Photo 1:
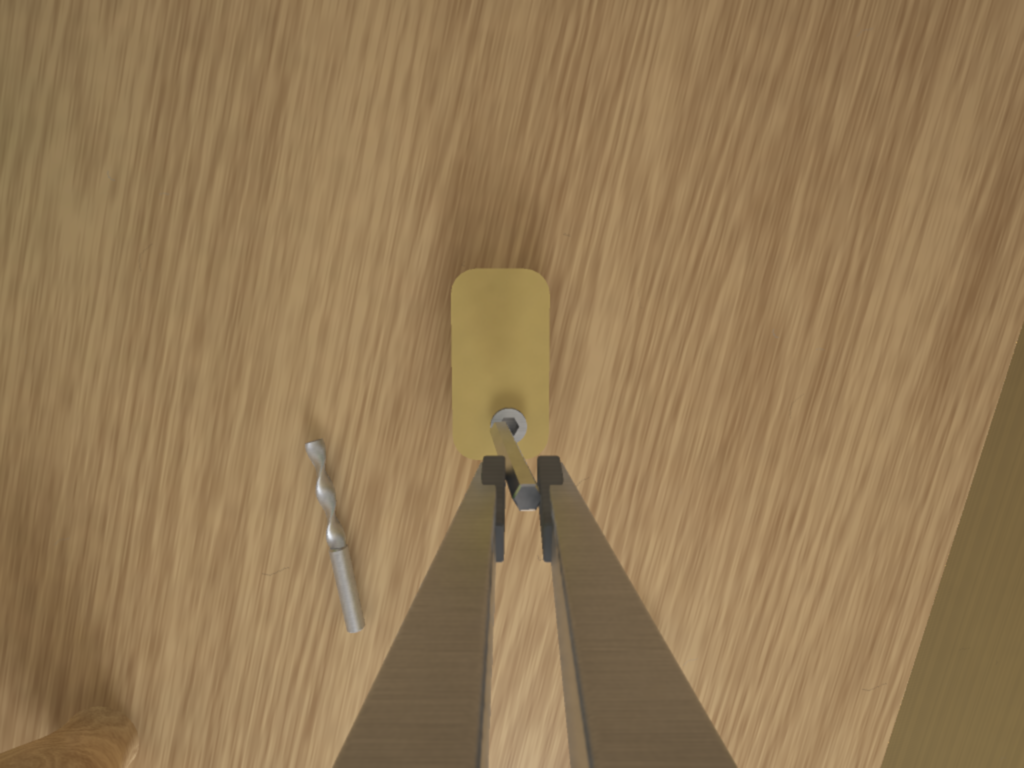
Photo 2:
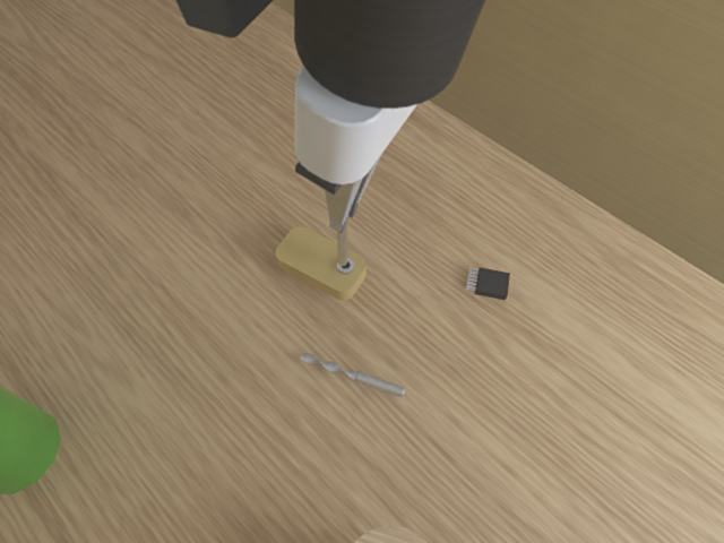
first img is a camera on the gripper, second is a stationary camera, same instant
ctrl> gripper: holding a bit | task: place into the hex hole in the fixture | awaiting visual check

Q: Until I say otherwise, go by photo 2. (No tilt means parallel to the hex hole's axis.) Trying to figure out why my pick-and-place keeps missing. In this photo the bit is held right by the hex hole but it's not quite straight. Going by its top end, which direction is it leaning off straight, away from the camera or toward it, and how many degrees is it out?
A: Away from the camera, 2°
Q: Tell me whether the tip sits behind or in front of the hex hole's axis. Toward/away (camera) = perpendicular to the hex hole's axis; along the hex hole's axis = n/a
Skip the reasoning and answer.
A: In front
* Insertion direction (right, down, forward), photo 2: [0.02, 0.50, 0.87]
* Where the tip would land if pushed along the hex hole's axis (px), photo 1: (499, 425)
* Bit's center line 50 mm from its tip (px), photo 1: (515, 468)
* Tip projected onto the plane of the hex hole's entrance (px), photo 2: (343, 268)
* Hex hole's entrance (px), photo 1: (508, 426)
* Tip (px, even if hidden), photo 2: (342, 262)
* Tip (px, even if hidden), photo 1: (499, 430)
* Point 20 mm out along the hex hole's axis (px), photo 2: (344, 252)
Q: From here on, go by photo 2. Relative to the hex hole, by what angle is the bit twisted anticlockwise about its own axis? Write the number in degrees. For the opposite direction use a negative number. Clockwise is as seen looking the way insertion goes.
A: 0
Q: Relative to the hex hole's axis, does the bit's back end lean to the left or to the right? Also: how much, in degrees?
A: Right, 3°
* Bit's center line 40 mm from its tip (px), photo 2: (342, 232)
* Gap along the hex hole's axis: 9 mm
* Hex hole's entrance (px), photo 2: (345, 265)
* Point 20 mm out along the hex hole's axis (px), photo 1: (511, 437)
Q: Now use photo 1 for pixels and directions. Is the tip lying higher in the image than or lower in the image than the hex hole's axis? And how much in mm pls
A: 0 mm
